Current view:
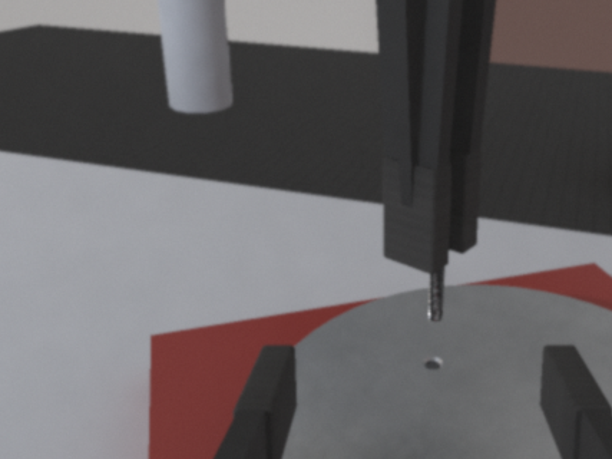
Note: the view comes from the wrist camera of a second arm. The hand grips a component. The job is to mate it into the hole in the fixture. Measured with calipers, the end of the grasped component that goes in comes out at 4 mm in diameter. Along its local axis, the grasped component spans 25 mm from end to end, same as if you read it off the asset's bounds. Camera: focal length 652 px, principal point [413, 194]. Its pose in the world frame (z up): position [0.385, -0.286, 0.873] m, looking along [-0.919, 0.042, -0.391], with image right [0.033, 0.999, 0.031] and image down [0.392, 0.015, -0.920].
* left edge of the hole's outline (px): [425, 362]
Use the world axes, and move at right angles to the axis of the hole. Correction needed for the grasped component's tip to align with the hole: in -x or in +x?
-x
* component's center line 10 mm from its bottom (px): [436, 287]
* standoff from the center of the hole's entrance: 23.7 mm
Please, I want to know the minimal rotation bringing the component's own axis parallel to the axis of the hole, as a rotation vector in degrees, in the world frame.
[0, 0, 0]
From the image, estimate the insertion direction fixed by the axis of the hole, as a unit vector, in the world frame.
[0.00, 0.00, -1.00]
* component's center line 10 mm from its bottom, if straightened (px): [436, 287]
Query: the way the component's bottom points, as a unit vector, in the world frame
[0.00, 0.00, -1.00]
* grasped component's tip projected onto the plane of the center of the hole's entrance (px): [431, 388]
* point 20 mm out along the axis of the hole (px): [435, 306]
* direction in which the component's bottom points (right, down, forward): [-0.03, 0.92, 0.39]
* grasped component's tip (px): [435, 319]
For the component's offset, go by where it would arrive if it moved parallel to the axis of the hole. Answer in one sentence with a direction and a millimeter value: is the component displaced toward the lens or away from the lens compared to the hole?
It is displaced 11.8 mm toward the lens.
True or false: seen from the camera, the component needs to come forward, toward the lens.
False
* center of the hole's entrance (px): [432, 363]
